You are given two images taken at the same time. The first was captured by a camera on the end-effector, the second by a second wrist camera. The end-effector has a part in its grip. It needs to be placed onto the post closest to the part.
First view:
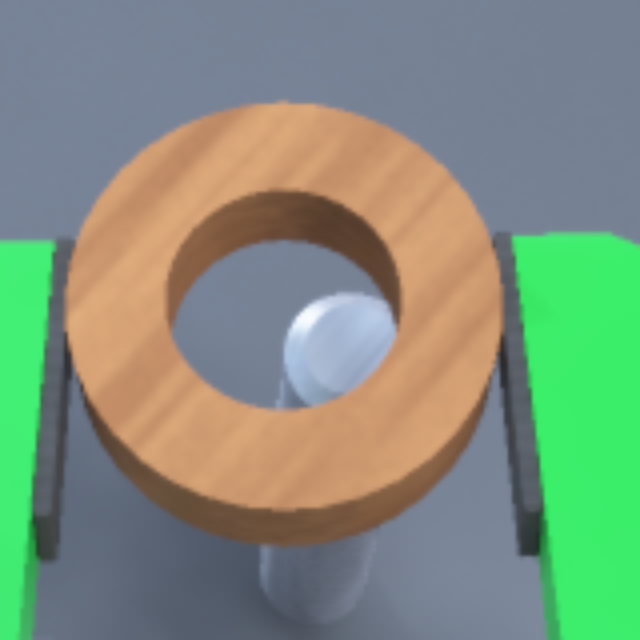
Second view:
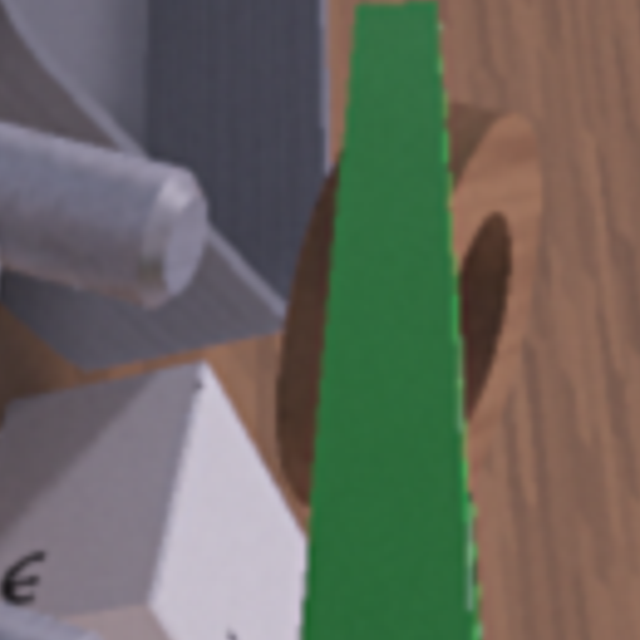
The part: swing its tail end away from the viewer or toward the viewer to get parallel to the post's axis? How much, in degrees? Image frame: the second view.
1.9° away
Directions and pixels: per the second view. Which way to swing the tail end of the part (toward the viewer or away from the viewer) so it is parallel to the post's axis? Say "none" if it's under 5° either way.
none
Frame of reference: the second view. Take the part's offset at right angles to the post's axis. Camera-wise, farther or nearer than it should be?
Nearer
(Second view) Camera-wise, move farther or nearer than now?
Farther
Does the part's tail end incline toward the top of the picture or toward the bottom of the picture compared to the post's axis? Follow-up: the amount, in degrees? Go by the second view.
1.7° up
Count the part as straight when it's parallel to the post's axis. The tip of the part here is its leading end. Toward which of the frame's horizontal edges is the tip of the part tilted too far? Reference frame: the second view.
Toward the bottom edge
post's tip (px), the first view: (353, 349)
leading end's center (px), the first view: (284, 344)
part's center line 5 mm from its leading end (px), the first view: (283, 309)
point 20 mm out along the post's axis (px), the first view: (378, 211)
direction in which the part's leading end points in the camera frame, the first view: [0.03, 0.47, 0.88]
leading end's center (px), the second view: (356, 297)
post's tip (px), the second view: (186, 243)
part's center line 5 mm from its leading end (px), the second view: (445, 318)
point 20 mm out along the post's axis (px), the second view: (518, 331)
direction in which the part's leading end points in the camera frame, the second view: [-0.93, -0.18, 0.32]
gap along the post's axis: 12.4 mm
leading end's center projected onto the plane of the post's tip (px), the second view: (146, 241)
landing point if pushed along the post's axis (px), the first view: (275, 420)
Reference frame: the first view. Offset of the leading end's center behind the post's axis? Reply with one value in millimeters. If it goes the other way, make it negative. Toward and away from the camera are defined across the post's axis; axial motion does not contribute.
-5.1
